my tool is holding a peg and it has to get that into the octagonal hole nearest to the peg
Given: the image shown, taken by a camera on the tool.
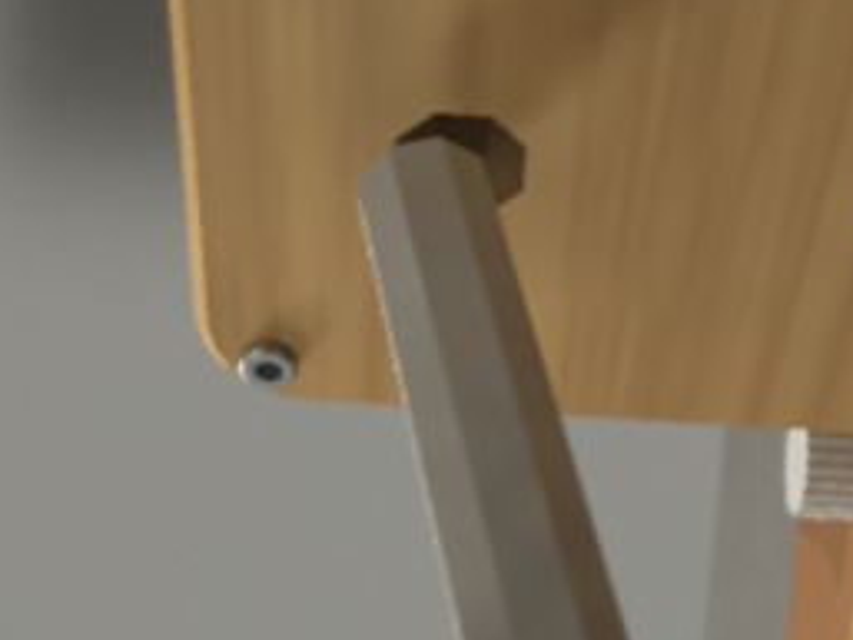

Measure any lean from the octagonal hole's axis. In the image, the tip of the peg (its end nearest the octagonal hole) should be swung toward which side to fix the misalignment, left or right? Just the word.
right
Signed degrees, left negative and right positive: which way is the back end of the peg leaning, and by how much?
+13°
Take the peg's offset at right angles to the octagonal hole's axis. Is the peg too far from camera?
No
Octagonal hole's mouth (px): (460, 165)
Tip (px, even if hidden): (420, 183)
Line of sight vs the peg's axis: 43°
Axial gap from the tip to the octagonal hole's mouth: 0.4 cm
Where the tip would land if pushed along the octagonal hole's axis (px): (423, 147)
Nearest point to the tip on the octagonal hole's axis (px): (457, 201)
